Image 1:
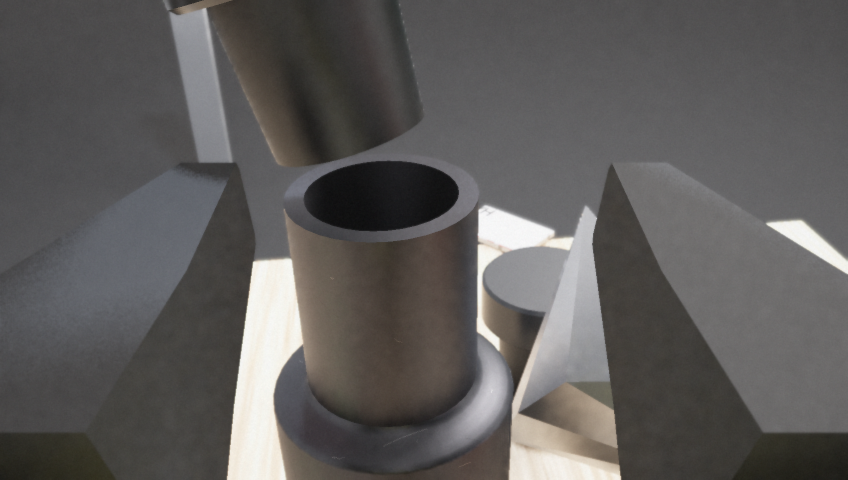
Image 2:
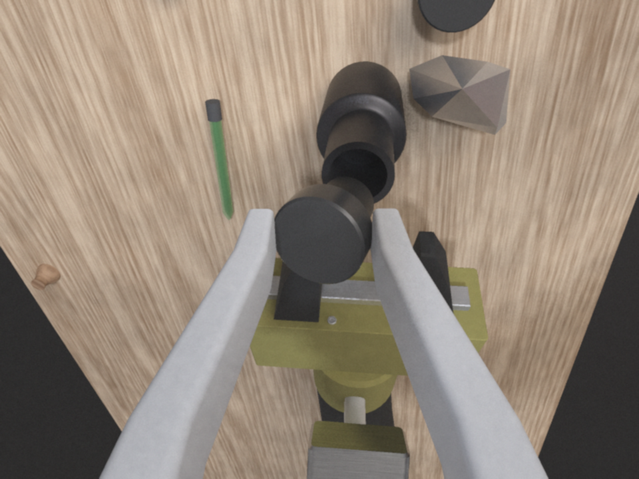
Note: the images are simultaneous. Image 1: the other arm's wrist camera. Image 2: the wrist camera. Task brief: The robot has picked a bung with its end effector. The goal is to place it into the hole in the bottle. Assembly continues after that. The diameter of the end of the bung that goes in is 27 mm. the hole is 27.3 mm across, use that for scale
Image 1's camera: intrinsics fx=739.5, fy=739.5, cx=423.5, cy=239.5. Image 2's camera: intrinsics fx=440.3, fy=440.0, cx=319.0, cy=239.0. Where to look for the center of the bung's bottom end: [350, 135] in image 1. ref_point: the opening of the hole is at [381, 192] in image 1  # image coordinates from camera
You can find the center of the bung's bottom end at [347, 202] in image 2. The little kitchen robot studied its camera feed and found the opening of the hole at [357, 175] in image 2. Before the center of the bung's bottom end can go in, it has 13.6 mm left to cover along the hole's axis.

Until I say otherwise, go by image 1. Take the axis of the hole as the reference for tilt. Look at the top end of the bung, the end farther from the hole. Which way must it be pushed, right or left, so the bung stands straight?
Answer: Right
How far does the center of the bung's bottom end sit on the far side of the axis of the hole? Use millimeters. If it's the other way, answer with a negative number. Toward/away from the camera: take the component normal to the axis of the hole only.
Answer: -6.0
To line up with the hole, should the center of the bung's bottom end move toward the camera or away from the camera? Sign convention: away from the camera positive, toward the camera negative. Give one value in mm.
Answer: 6.0
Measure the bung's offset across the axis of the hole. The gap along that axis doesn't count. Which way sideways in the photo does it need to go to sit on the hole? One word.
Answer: right
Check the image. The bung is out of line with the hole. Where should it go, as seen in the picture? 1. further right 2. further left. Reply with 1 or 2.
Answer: 1
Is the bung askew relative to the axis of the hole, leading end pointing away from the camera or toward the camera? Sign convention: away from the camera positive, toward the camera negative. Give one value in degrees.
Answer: -8
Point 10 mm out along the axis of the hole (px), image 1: [378, 139]
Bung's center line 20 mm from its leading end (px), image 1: [307, 9]
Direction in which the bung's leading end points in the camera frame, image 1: [0.28, 0.88, 0.39]
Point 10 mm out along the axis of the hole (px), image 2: [357, 186]
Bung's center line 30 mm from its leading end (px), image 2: [324, 232]
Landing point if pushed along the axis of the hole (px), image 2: [348, 187]
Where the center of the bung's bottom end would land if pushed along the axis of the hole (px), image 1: [356, 210]
